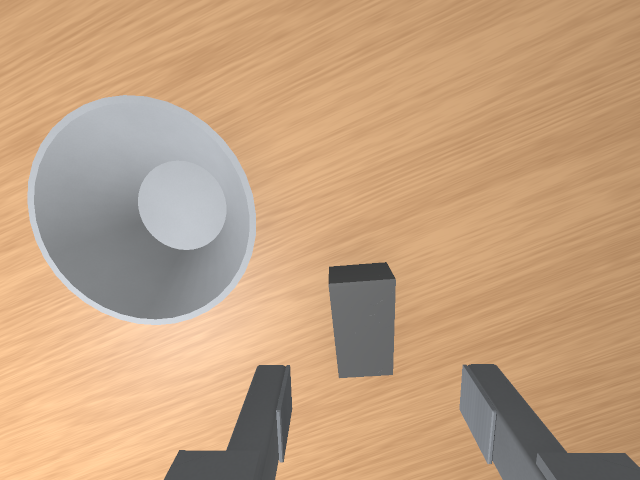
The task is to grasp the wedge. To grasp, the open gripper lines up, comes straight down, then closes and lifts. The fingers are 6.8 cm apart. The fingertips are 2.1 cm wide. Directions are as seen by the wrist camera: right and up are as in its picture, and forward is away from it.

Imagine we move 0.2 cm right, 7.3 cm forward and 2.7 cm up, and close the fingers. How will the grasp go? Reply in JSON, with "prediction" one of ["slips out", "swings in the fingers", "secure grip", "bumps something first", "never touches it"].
{"prediction": "secure grip"}

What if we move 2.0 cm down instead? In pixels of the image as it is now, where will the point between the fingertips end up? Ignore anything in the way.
[375, 435]

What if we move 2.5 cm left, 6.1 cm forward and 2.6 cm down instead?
[315, 387]
